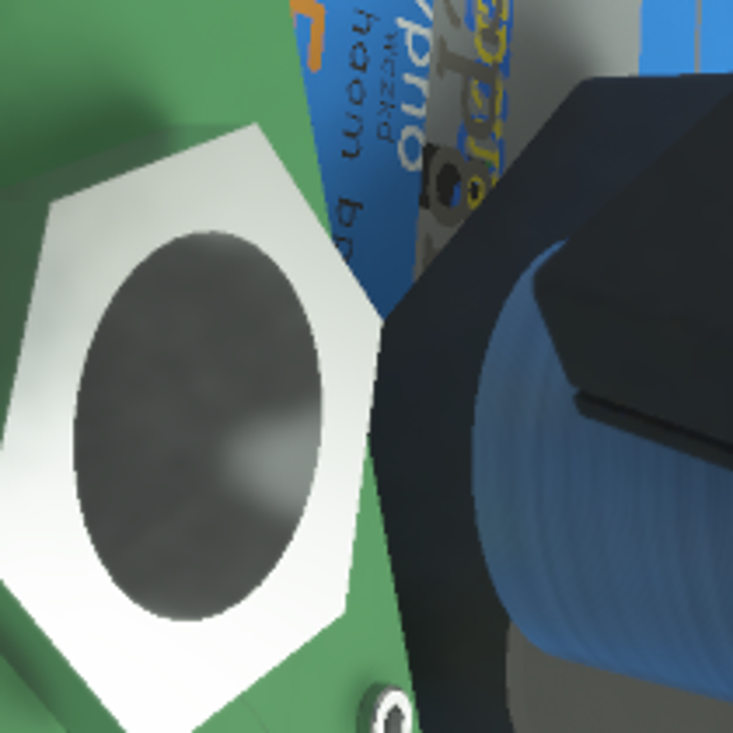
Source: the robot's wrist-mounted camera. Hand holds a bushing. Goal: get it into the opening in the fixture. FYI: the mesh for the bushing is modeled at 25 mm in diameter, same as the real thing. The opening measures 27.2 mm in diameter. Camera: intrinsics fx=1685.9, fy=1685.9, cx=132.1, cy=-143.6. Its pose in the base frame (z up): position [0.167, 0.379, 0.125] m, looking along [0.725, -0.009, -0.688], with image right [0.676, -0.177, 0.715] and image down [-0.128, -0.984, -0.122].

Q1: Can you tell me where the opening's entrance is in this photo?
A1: [207, 421]
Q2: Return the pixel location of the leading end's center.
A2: [588, 442]
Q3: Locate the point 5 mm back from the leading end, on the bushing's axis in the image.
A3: [662, 453]
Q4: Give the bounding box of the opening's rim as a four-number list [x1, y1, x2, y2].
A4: [73, 232, 322, 621]
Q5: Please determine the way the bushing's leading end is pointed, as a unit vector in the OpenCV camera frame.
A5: [-0.70, 0.11, 0.71]
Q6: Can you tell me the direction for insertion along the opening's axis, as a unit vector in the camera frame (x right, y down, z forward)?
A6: [-0.71, 0.12, 0.69]
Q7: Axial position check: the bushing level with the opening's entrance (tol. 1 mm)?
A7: no
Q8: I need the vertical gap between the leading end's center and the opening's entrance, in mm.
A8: 29.8
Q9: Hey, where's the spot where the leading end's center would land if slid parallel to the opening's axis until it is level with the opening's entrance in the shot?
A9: [225, 395]
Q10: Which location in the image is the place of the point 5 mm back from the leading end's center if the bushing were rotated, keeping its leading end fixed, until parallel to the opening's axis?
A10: [663, 452]
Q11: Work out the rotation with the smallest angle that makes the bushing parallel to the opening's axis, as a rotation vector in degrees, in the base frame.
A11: [-1, 1, 0]
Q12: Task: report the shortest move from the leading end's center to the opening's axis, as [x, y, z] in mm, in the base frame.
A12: [-2.4, -1.1, 0.0]
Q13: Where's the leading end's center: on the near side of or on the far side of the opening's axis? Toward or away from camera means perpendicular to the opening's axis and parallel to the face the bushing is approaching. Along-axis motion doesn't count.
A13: far side
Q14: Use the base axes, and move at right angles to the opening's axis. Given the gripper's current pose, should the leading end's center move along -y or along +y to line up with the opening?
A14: -y
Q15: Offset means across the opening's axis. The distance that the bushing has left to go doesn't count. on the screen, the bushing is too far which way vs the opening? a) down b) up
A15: b
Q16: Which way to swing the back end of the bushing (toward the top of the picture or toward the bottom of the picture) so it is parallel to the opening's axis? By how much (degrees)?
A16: 1° up
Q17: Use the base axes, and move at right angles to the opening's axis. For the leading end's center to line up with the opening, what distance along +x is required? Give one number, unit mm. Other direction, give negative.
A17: -2.4
